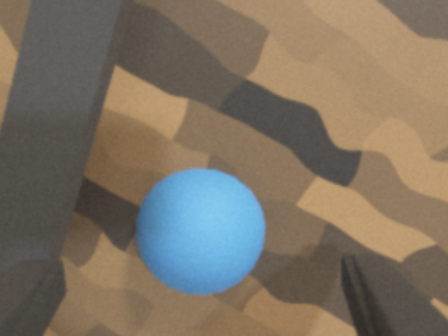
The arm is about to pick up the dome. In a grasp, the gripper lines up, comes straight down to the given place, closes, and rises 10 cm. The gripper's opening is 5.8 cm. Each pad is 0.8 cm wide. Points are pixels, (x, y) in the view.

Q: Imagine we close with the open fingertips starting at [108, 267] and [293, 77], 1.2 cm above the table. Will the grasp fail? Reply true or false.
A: true
